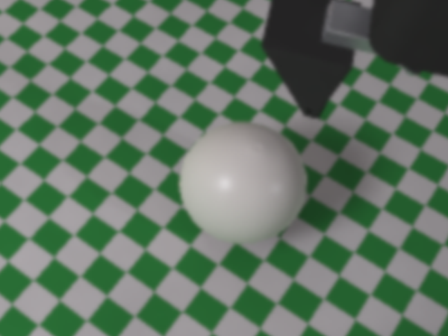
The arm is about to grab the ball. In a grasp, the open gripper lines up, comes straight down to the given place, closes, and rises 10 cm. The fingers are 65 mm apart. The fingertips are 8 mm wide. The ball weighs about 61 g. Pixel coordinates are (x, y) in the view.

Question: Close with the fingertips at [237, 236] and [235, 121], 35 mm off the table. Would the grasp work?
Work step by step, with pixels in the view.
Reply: Way in: clear.
The fingers overlap it by 23 mm from their tips.
Width at the pads: 55 mm
Once gripped, the pads press on it about 15° from head-on.
Weight: about 61 g
Center of mass: [241, 182], 4 mm horizontally from the middle of where it's gripped
The pads can hold that.
Answer: Yes
